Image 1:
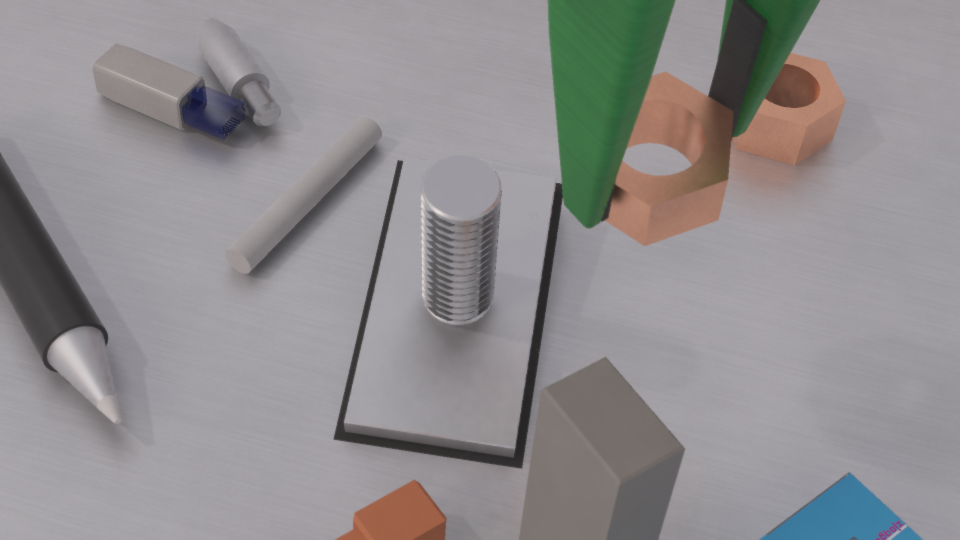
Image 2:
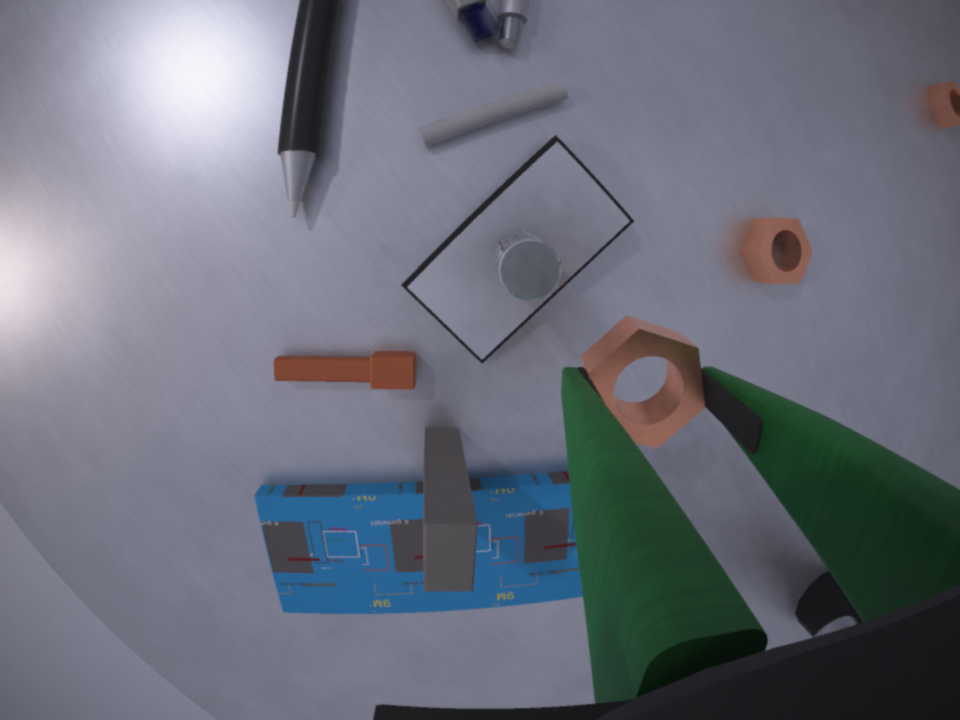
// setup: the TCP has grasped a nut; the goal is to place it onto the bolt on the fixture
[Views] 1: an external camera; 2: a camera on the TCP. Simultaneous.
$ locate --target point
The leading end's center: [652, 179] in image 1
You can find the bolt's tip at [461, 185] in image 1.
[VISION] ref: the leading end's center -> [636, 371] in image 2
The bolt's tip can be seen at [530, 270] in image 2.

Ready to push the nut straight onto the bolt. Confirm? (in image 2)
No. Swing the nut's rear end 4° right, pivoting on its leading end. Move the nut 3.31 cm left and 2.96 cm toward the top of the picture. Then slide it straight on.
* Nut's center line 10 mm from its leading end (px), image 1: [655, 154]
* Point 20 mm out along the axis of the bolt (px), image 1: [463, 134]
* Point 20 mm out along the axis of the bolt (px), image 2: [537, 279]
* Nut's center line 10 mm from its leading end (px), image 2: [643, 382]
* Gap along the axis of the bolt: 0.93 cm
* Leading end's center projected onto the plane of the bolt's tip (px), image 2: [628, 362]
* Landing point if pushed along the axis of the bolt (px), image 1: [646, 202]
